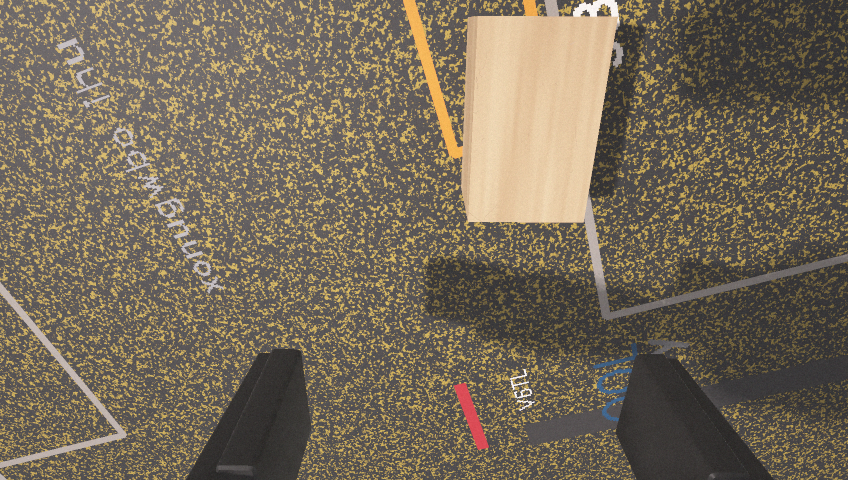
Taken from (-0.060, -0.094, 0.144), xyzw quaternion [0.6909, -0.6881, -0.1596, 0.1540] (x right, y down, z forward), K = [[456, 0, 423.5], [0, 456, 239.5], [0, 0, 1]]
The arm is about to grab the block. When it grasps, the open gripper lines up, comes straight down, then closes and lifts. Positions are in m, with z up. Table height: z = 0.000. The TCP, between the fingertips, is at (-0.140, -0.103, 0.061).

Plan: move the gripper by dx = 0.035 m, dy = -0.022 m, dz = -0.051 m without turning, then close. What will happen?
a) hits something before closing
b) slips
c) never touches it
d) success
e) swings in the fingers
d

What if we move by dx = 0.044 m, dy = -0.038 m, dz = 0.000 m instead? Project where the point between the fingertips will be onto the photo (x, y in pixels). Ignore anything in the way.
(669, 223)

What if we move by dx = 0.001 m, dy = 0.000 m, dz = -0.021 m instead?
(460, 334)

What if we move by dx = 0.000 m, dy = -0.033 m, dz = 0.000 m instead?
(604, 393)

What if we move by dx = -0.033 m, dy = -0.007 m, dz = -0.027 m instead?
(476, 407)

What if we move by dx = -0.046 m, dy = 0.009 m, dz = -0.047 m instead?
(427, 394)
